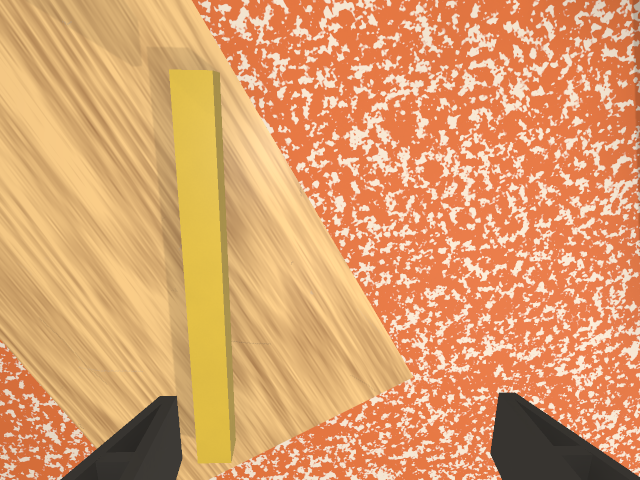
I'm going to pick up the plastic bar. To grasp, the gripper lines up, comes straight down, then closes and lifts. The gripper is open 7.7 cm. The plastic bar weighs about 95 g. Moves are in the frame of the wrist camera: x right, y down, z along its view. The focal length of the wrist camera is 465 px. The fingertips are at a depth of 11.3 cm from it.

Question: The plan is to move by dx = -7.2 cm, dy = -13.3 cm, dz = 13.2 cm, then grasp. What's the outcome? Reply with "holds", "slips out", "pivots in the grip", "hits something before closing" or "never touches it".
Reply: holds

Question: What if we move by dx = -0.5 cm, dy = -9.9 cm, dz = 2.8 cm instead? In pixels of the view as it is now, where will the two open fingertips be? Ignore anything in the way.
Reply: (189, 64) and (442, 67)

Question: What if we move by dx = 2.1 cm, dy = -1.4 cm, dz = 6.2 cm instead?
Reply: (284, 324) and (487, 322)

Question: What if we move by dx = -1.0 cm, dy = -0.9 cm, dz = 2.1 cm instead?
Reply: (167, 364) and (432, 362)

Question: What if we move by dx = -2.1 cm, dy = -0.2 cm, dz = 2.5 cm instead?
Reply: (133, 388) and (393, 386)

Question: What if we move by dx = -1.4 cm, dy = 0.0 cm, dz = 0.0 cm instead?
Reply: (122, 427) and (438, 423)
